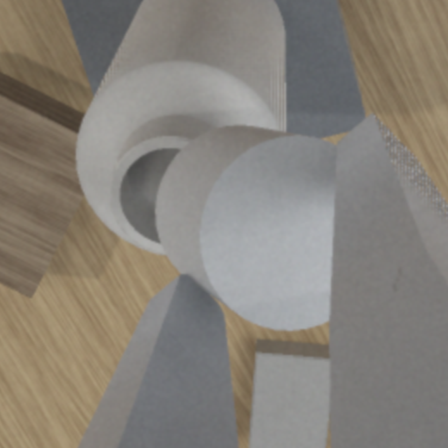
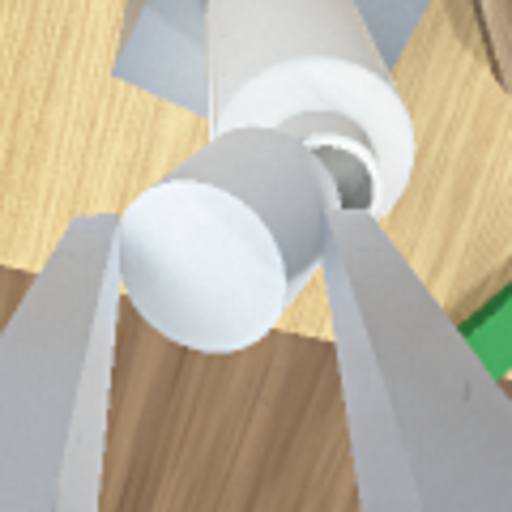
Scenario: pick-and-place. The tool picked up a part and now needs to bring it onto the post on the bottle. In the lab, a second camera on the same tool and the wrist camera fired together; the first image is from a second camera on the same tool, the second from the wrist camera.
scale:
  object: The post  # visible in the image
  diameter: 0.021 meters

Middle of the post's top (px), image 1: x=171, y=197
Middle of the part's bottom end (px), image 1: x=237, y=209
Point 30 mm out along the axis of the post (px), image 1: x=152, y=280
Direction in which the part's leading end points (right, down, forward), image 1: [-0.24, -0.08, 0.97]
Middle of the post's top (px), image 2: x=323, y=193
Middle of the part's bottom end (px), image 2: x=263, y=205
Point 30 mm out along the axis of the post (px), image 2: x=344, y=283
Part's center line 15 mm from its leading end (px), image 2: x=224, y=243
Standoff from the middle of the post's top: 13.8 mm
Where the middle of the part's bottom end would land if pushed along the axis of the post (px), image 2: x=258, y=168
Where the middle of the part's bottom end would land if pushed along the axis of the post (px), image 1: x=240, y=176
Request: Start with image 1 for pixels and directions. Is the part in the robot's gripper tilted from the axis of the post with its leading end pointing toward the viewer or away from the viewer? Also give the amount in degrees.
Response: Away, 19°
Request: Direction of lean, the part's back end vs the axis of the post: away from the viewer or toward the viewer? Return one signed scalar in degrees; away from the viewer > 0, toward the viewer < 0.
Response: -19
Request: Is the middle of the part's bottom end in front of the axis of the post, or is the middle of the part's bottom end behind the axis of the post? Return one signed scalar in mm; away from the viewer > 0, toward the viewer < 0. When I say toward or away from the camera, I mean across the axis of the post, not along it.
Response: -5.6
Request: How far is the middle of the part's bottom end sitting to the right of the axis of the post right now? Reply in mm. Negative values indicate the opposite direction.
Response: +10.4
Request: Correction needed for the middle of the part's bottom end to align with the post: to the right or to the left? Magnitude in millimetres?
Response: Left, 10.4 mm
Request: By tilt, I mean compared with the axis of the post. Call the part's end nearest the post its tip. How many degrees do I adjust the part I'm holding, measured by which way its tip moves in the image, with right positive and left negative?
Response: 17°
